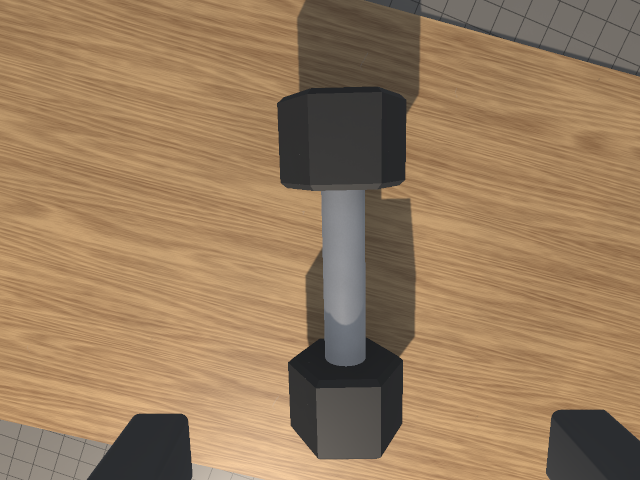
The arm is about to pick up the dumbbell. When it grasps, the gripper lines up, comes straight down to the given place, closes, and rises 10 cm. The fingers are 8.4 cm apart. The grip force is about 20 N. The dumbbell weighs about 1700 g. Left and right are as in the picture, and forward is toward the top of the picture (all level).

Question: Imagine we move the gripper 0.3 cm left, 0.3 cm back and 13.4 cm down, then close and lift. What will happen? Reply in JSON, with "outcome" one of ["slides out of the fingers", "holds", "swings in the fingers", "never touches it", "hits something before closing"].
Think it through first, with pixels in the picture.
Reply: Open fingertips: (261, 288) and (413, 286)
Their height above the table: 3.9 cm
Way in: clear.
The fingers overlap it by 0.2 cm from their tips.
They meet a corner or a slope.
That's too steep for friction to hold.
Answer: {"outcome": "slides out of the fingers"}

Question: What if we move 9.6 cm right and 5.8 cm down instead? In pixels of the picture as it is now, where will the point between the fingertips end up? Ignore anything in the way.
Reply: (610, 340)

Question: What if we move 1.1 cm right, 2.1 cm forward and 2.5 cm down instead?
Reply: (397, 319)

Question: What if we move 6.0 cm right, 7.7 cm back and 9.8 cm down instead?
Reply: (465, 452)

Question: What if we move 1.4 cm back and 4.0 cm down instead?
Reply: (354, 401)
